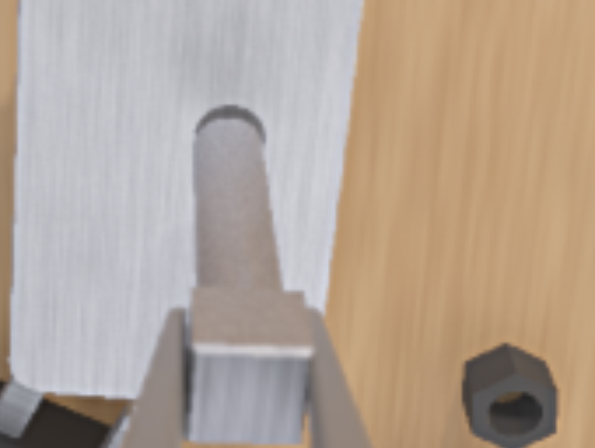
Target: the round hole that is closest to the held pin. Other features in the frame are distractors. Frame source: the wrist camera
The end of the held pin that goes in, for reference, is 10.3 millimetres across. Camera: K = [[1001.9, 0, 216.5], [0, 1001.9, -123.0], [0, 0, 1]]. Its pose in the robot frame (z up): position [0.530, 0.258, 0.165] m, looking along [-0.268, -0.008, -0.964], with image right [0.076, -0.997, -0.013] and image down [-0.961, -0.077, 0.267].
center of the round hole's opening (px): (230, 137)
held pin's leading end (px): (227, 149)
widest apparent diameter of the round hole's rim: 72 px
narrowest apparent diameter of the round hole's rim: 64 px
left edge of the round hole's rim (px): (194, 137)
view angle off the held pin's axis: 33°
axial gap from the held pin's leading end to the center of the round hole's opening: 11 mm
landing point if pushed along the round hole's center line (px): (227, 111)

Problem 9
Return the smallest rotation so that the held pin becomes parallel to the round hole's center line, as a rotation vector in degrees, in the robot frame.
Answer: [-3, 2, 0]

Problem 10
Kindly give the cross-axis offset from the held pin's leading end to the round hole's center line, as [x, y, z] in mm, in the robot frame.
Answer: [-4.4, -0.7, 0.0]

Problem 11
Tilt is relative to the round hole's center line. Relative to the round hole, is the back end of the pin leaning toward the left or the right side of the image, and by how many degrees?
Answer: Toward the right side, 3 degrees

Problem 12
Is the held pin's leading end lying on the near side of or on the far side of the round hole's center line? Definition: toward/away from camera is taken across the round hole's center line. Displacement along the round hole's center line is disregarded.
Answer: near side

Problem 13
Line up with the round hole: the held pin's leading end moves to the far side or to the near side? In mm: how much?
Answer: 4 mm to the far side

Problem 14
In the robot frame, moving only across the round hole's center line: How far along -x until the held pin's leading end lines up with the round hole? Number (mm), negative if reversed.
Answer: 4

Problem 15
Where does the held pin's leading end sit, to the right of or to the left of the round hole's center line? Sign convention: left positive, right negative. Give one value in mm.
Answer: 0

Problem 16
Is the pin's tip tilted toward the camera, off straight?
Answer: Yes.

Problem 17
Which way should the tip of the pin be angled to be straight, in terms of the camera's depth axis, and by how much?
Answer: Away from the camera, 2°
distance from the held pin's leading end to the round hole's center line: 4 mm
